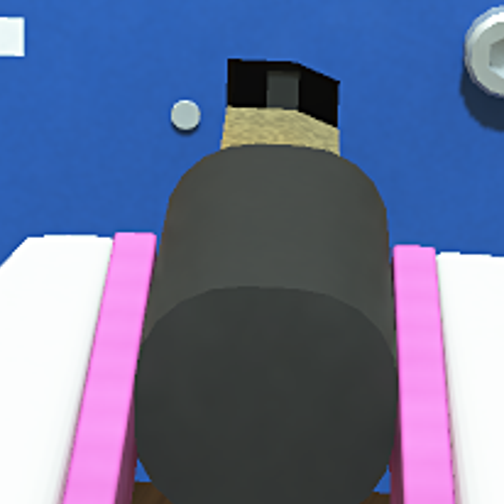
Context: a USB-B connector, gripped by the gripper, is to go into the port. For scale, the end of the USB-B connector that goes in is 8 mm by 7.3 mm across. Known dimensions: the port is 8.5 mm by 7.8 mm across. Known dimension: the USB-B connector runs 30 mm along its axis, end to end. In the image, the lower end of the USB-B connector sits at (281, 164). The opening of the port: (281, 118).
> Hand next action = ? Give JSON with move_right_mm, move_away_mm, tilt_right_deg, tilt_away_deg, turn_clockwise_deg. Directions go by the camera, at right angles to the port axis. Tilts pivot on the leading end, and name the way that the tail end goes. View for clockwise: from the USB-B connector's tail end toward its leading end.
{"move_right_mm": -0.2, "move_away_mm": 0.2, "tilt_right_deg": 0, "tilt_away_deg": 0, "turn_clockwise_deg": 0}
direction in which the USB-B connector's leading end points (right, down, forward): [0.01, -0.33, 0.94]
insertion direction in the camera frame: [0.01, -0.33, 0.94]
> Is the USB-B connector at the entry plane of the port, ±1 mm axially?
no
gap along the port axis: 8.4 mm
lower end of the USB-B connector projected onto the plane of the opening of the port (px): (283, 116)
